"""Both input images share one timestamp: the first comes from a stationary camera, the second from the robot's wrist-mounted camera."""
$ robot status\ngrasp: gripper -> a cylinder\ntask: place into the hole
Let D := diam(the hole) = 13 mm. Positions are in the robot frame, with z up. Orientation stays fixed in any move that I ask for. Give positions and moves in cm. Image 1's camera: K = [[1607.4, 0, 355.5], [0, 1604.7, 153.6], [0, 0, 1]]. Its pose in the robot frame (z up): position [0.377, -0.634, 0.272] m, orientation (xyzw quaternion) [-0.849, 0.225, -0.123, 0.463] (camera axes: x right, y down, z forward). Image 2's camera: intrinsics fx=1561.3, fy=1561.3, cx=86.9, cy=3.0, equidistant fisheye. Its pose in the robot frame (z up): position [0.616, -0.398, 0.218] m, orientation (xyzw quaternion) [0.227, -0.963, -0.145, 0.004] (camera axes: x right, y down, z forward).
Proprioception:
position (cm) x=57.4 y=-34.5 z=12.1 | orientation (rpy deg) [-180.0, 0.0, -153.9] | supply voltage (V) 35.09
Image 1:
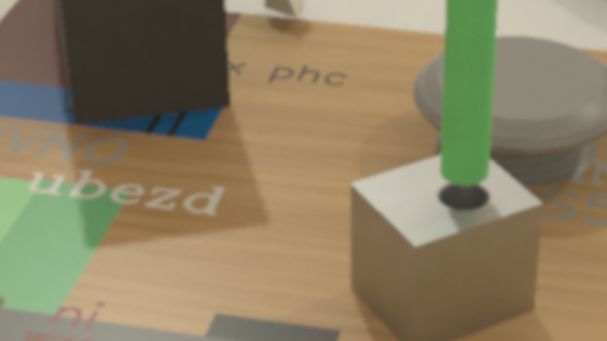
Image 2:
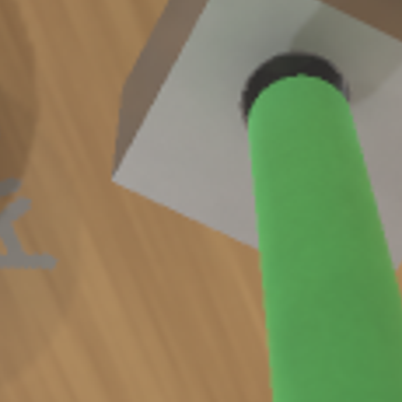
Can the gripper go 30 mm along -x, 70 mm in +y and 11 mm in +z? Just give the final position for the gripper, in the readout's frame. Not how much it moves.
x=54.4 y=-27.5 z=13.2
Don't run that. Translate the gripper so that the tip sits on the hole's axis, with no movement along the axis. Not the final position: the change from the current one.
x=0.0 y=0.0 z=0.0
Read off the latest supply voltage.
35.09 V
